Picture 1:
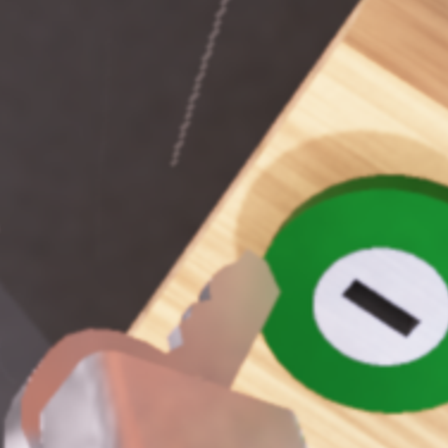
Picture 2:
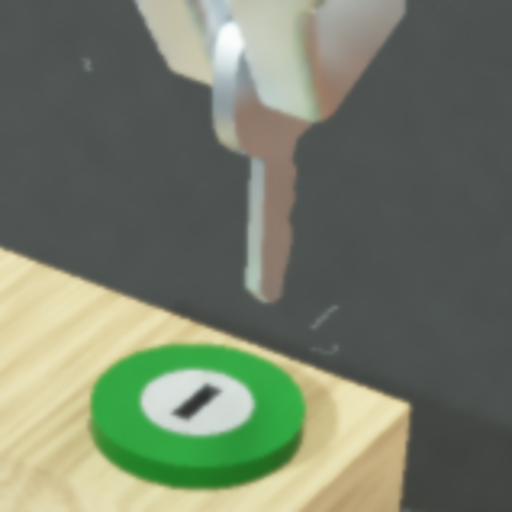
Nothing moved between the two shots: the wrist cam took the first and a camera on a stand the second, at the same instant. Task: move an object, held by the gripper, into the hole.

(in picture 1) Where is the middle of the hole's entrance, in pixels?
(381, 308)
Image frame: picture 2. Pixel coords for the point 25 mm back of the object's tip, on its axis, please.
(277, 117)
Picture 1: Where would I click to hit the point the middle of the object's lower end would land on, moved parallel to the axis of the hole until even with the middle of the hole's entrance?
(270, 225)
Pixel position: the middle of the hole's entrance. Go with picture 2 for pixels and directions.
(196, 402)
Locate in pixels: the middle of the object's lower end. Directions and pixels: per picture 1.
(251, 261)
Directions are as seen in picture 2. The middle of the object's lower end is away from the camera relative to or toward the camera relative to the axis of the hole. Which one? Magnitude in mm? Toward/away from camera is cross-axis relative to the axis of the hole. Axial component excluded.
Away, 11.6 mm
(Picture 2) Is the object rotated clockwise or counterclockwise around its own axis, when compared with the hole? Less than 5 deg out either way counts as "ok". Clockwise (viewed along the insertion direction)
ok
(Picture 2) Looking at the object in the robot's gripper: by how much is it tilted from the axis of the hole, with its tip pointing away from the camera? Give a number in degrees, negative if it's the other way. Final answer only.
-1
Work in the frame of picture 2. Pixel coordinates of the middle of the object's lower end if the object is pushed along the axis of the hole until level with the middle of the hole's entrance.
(266, 351)
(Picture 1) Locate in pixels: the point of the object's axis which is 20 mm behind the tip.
(190, 370)
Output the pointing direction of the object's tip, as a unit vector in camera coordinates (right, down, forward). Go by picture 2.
[0.08, 0.82, 0.57]
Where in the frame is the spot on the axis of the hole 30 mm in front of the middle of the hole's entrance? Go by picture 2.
(206, 189)
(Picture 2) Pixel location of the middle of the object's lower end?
(269, 298)
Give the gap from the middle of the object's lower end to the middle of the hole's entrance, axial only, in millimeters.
8.0 mm
